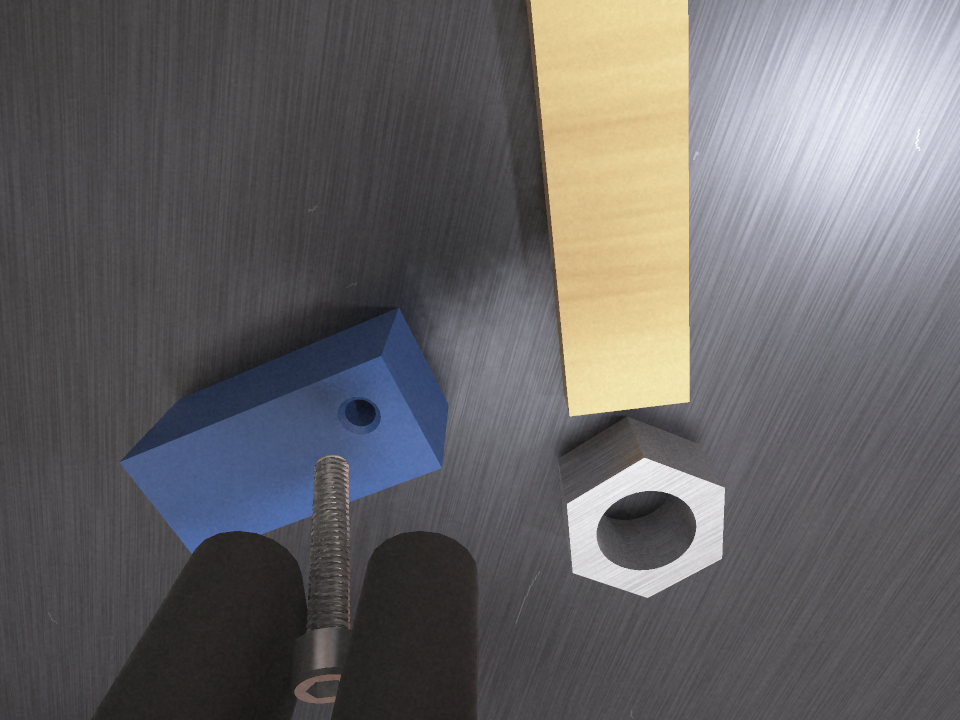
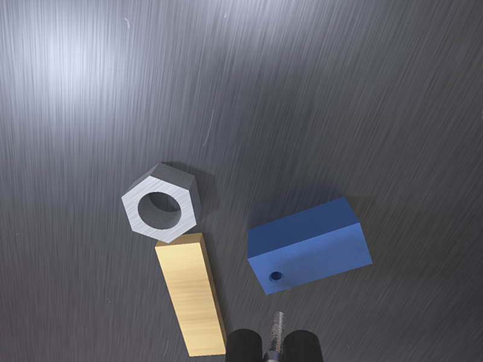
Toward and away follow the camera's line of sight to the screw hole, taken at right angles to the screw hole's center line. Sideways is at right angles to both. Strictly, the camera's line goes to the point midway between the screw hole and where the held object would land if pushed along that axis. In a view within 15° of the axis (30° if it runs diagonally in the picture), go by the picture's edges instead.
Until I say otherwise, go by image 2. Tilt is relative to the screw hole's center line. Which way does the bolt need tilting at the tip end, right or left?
Left
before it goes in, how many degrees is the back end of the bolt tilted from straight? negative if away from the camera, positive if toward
+17°
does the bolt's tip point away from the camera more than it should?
yes
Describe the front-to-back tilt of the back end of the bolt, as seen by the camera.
Leaning toward the camera
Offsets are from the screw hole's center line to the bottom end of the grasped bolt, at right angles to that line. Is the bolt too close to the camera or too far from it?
Too far
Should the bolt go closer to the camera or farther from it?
Closer
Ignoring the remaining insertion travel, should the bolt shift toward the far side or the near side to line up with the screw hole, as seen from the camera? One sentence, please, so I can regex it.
It should shift toward the near side.
